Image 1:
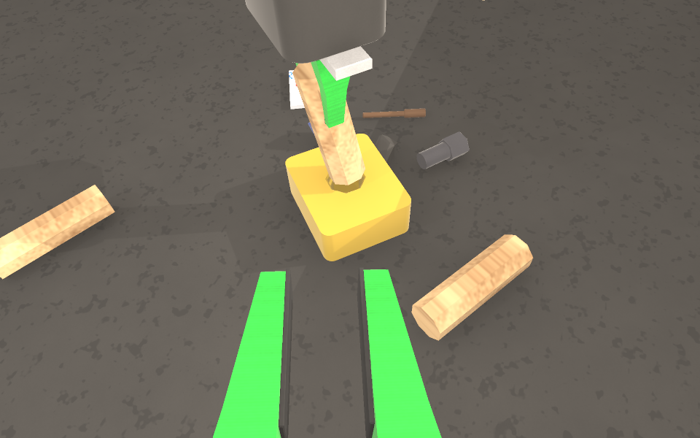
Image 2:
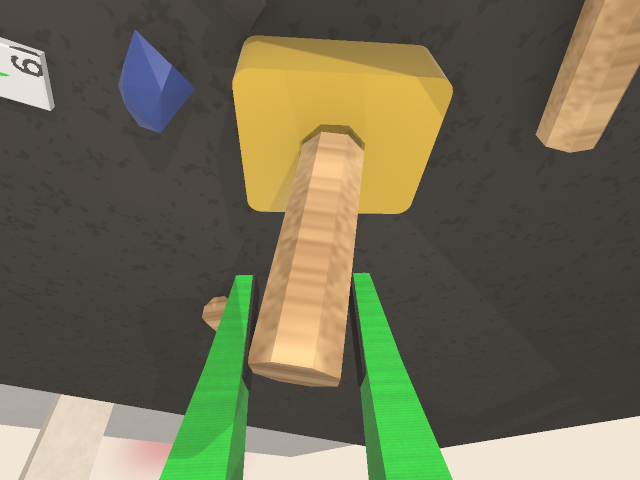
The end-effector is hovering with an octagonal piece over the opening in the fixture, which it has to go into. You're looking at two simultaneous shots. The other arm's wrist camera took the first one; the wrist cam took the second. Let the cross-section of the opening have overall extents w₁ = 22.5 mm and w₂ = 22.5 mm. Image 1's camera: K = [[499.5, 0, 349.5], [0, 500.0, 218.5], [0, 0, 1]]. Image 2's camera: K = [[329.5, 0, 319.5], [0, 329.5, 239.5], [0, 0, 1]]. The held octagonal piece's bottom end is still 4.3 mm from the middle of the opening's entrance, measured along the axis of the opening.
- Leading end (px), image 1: [347, 172]
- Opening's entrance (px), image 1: [345, 177]
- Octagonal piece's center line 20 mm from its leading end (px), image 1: [339, 148]
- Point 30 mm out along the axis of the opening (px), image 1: [343, 144]
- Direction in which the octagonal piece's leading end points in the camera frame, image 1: [0.23, 0.67, 0.70]
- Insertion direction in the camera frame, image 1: [0.04, 0.61, 0.79]
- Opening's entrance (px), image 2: [331, 154]
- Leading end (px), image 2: [332, 157]
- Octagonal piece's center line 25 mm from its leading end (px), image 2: [323, 210]
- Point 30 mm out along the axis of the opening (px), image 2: [337, 208]
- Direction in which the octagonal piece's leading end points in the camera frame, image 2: [0.14, -0.83, 0.55]
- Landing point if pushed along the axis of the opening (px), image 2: [331, 150]
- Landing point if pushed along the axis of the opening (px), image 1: [347, 177]

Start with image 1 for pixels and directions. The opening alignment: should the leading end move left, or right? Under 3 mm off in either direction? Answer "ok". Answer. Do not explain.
ok

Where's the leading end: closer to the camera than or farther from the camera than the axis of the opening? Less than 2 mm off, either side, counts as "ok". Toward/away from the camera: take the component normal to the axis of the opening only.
ok

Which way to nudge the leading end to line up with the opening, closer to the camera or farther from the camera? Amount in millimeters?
1 mm closer

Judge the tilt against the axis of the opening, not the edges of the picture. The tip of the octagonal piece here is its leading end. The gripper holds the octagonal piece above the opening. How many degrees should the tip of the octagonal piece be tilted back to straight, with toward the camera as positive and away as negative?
-7°

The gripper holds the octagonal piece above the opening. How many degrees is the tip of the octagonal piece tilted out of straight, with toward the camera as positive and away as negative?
+7°

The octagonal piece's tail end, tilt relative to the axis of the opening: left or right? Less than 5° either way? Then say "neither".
Left

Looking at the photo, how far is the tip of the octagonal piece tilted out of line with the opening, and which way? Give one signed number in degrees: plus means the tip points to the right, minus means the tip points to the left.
11°

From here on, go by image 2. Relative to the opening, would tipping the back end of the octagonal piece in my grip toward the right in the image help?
Yes

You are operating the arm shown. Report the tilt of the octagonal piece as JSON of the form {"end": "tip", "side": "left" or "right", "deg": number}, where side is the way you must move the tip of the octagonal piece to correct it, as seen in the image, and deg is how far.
{"end": "tip", "side": "left", "deg": 12}
